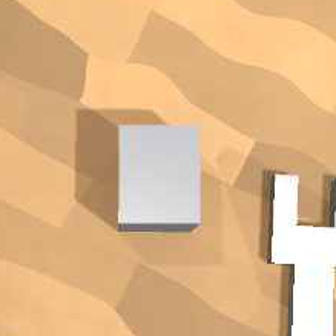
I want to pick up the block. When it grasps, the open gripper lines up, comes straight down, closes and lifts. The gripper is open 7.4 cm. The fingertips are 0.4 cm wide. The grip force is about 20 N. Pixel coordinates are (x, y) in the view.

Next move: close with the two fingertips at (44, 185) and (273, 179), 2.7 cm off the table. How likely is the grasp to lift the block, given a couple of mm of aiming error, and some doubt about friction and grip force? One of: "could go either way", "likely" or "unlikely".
likely
